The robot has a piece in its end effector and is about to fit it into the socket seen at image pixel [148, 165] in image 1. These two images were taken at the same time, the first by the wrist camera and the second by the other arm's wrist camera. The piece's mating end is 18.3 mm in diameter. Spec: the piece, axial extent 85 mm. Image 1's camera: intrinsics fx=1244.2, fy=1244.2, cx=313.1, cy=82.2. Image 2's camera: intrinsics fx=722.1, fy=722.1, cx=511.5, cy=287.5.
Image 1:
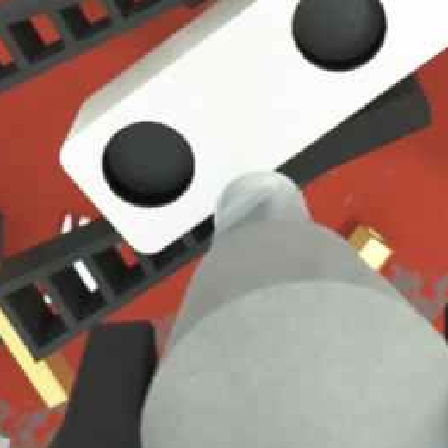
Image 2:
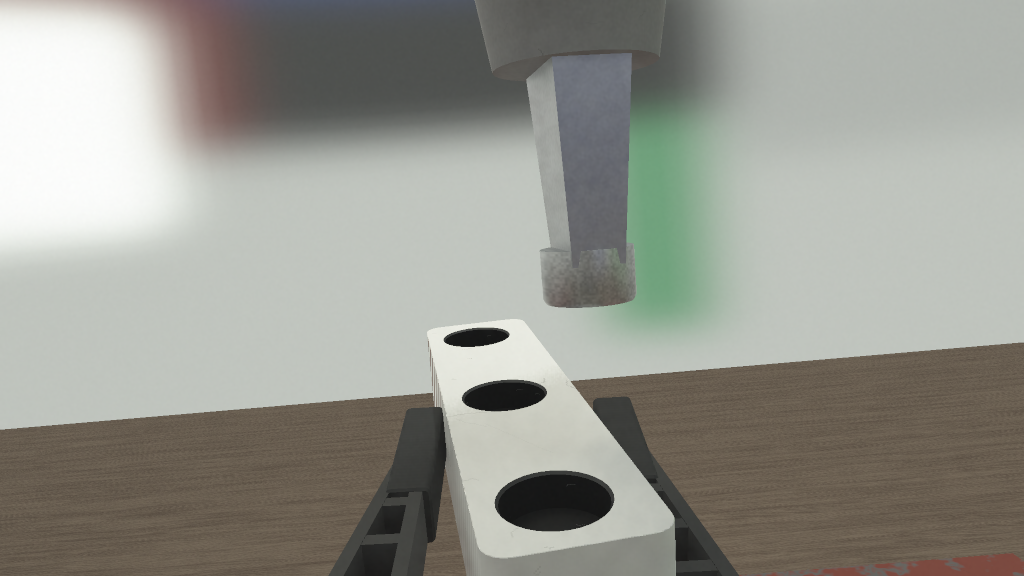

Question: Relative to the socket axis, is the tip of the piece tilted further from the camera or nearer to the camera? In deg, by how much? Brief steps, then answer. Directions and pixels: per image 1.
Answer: Tip at (260, 212)
50 mm back along its center line: (283, 321)
If it were straight, that would be at (258, 335)
The difference has a component of 16.3 px nearer to the camera
At about 5.6 px/mm, that's 16.3 / 5.6 = 2.9 mm
Its rear end leans asin(2.9 / 50) = 3° that way, so its tip points further from the camera
So: further, 3°
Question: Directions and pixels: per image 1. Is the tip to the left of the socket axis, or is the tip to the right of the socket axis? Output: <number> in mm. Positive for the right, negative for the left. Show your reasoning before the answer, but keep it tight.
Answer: Tip at (260, 212), socket at (148, 165)
Gap along the axis ≈ 29.6 mm
Pushed straight in, it lands at (260, 159)
Its miss has a component of 110.6 px to the right
Scale that way ≈ 4.53 px/mm
Offset = 110.6 / 4.53 = 24.4 mm
So: 24.4
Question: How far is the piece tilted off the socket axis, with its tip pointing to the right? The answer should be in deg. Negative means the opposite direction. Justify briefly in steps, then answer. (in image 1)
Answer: Tip at (260, 212)
50 mm back along its center line: (283, 321)
If it were straight, that would be at (258, 335)
The difference has a component of 23.1 px to the right
At about 6.21 px/mm, that's 23.1 / 6.21 = 3.7 mm
Its rear end leans asin(3.7 / 50) = 4° that way, so its tip points to the left
So: -4
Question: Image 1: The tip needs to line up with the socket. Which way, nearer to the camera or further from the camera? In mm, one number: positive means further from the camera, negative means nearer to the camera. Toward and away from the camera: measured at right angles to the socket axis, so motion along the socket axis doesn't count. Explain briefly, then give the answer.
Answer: Image 1: tip at (260, 212), socket at (148, 165)
Image 2: tip at (589, 300), socket at (554, 498)
Let g be the gap along the axis, d the offset away from image 1's camera, and s the offset to the right in image 1
s ≈ 24.4 mm
In image 1 it looks 3.9 mm out along the axis: 0.37 g + 0.92 d - 0.11 s = 3.9
In image 2 it looks 37.1 mm out along the axis: 0.87 g - 0.27 d + 0.41 s = 37.1
Solving: g = 29.7 mm, d = -4.8 mm
So: 4.8
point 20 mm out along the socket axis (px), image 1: (139, 200)
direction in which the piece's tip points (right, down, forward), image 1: [-0.12, -0.25, 0.96]
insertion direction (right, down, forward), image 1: [-0.04, -0.30, 0.95]
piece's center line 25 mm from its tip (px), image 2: (581, 172)
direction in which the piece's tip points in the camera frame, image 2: [0.08, 0.99, 0.13]
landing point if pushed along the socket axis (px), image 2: (596, 439)
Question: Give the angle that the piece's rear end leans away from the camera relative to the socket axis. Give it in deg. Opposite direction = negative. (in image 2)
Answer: 5
